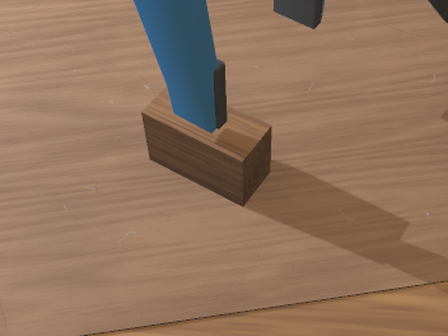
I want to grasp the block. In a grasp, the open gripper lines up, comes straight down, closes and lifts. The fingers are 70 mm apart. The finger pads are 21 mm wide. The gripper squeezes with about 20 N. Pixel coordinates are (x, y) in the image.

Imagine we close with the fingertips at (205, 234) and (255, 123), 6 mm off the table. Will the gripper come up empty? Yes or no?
No
